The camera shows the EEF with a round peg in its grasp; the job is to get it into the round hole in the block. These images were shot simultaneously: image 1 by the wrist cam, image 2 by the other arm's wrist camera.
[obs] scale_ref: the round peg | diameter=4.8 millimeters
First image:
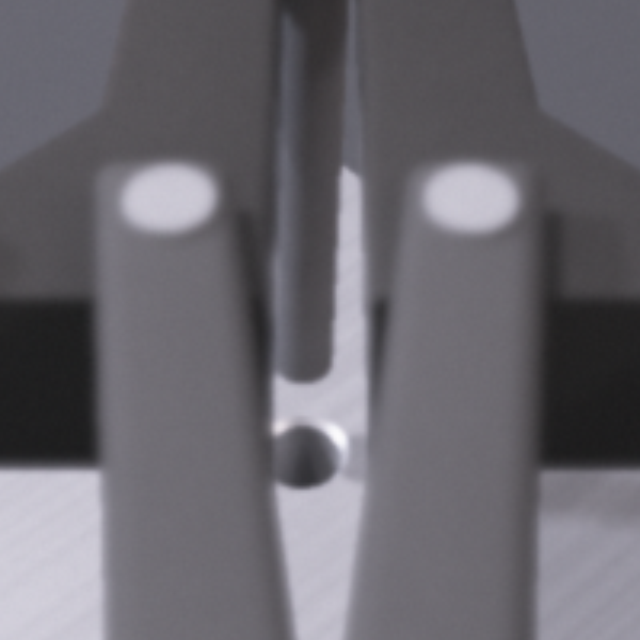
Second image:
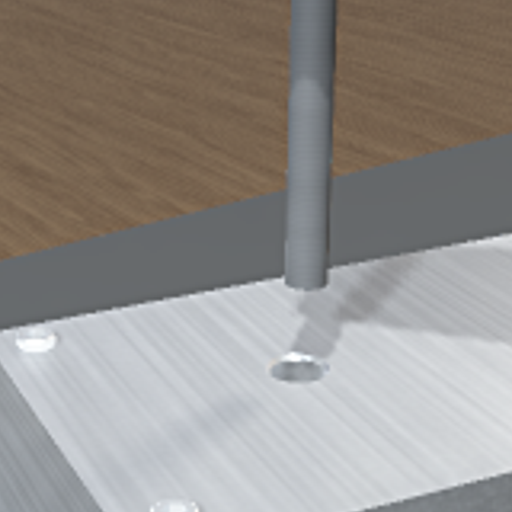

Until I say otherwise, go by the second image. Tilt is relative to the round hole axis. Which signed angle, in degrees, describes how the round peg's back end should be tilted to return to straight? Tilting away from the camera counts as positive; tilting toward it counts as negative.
-1.7°
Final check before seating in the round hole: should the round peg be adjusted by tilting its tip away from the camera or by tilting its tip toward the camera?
It should be adjusted by tilting its tip 1.7° away from the camera.
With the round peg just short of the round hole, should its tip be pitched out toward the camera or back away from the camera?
Back away from the camera
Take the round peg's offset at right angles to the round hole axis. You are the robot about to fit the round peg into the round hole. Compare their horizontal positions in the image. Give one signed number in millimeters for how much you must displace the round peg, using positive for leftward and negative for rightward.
+0.8 mm
